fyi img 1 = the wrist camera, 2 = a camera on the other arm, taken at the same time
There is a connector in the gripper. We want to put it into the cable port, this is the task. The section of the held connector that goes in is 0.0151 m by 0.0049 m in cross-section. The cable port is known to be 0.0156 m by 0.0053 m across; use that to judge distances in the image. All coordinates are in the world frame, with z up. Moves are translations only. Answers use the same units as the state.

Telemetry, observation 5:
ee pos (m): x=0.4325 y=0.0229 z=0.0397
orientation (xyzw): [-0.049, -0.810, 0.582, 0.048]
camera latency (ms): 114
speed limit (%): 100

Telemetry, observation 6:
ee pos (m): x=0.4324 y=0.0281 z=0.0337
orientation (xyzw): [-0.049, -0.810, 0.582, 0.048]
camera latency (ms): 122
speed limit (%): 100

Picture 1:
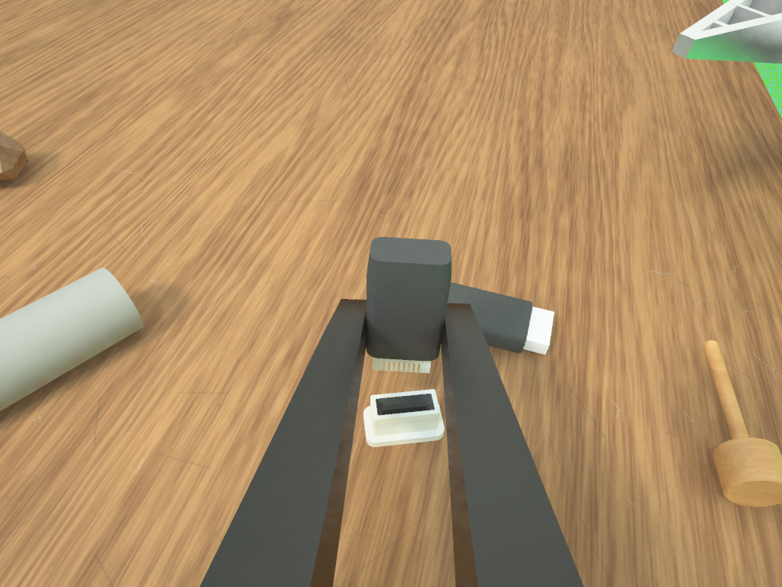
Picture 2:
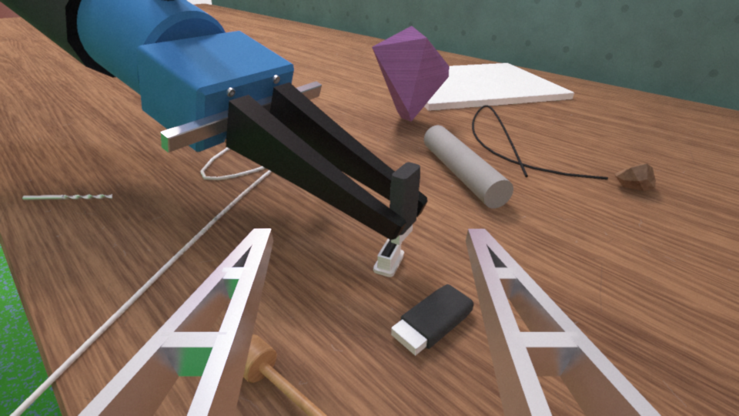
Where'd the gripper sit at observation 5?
x=0.4325 y=0.0229 z=0.0397
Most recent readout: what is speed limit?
100%
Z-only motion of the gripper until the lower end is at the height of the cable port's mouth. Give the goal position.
x=0.4324 y=0.0281 z=0.0241
